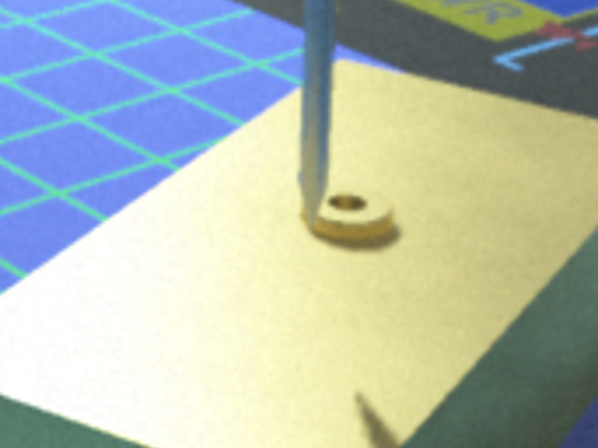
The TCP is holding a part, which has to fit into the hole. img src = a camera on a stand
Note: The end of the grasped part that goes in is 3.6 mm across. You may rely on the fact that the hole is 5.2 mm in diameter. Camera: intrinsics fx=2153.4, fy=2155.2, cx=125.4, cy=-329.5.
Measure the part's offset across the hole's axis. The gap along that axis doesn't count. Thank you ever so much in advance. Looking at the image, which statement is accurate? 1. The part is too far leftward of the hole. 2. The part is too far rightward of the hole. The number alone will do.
1

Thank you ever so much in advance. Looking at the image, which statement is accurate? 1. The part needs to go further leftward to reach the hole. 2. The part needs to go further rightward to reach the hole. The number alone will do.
2

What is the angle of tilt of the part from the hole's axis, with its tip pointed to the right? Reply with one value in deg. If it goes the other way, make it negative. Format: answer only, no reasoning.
1

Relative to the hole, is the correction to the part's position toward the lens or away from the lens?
Away from the lens

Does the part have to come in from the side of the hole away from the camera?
No

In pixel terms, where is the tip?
[311, 226]

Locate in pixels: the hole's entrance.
[347, 202]

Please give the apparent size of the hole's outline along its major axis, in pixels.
41 px

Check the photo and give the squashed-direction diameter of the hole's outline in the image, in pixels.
17 px

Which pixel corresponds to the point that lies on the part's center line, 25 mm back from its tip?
[320, 21]

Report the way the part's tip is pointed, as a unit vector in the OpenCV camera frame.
[-0.02, 0.98, 0.19]

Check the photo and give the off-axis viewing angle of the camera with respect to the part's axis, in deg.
65°

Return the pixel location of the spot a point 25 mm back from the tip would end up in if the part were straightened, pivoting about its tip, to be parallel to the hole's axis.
[322, 21]

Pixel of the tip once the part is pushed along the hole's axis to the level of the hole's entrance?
[308, 287]

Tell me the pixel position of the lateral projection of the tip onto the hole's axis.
[350, 146]
